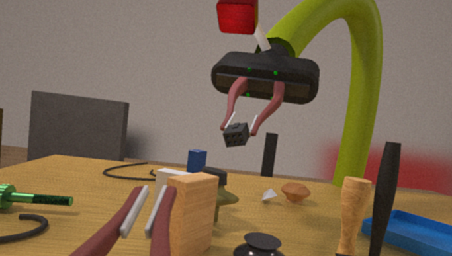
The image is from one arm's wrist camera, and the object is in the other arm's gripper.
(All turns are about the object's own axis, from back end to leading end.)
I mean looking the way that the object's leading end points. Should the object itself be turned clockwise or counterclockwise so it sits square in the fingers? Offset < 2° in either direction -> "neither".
Counterclockwise
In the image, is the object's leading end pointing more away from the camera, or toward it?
Toward
